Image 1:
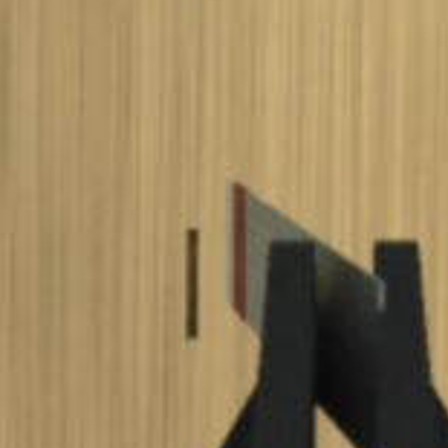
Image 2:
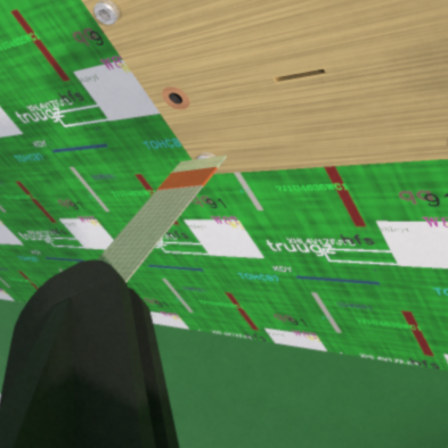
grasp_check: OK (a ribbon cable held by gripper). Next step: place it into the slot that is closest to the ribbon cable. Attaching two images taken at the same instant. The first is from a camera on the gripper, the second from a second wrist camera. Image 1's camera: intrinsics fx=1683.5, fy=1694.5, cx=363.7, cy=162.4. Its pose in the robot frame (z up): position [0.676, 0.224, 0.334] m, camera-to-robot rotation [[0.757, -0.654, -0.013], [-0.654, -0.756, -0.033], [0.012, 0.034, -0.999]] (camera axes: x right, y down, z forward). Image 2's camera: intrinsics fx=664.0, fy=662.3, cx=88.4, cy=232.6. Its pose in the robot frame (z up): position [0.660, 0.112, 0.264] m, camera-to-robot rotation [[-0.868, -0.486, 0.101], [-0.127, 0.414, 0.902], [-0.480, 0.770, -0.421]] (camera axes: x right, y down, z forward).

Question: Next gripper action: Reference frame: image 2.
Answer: Tilt the ribbon cable's rear end 7° right and 11° away from the camera, pivoting on its tip. Shift the ribbon cable 9.1 mm right and 1.1 mm towards the camera. Then guide it straight in.
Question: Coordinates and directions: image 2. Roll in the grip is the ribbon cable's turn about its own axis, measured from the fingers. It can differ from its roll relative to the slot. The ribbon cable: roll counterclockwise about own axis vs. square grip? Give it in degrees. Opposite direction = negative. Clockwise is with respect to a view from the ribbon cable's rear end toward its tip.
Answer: 0
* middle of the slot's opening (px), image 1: (191, 283)
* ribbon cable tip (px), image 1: (228, 239)
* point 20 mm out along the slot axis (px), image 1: (171, 305)
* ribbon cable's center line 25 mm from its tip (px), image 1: (280, 287)
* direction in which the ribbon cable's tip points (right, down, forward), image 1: [-0.23, -0.10, 0.97]
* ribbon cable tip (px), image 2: (203, 159)
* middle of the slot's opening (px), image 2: (298, 76)
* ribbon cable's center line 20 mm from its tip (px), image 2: (152, 220)
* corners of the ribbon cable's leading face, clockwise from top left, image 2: (180, 161), (225, 155), (226, 157), (181, 163)
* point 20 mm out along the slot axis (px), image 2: (264, 143)
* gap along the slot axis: 29.4 mm
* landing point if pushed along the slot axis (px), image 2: (258, 61)
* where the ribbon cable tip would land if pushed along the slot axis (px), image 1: (247, 216)
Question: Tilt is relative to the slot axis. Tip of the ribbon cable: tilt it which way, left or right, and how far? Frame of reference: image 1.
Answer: 13° to the right
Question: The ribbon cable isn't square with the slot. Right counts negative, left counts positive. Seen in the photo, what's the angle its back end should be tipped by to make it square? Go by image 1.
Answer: 13°
